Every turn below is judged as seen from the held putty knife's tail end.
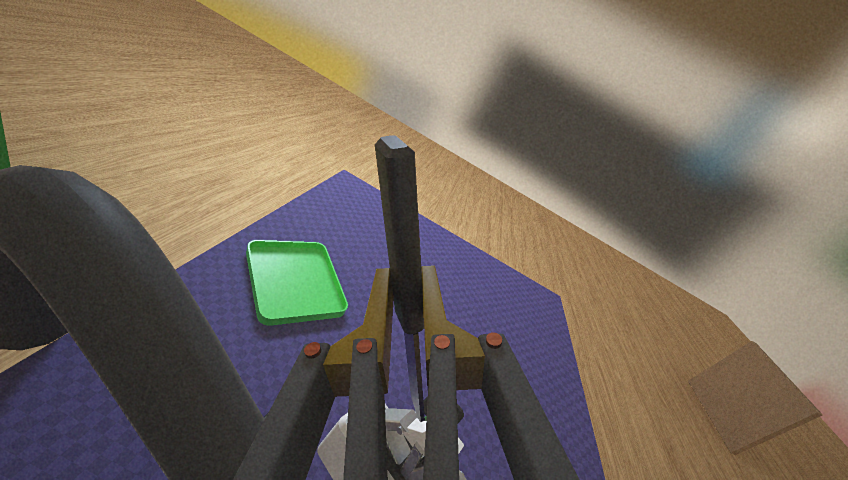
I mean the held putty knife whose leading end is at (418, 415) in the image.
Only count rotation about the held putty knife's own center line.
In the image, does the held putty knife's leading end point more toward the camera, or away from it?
away

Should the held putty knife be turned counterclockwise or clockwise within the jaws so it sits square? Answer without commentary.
clockwise
